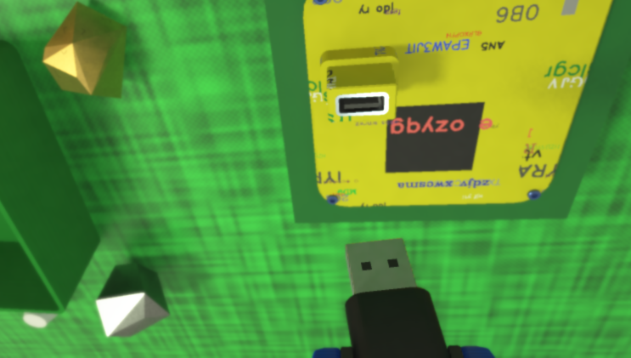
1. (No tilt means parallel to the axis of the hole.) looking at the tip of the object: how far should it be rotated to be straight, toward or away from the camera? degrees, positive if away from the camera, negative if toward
+9°
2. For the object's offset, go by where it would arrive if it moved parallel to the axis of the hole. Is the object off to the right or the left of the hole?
It's off to the left.
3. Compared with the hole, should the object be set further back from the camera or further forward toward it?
Further forward
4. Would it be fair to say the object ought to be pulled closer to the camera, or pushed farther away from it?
pulled
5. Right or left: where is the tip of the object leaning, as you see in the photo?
left
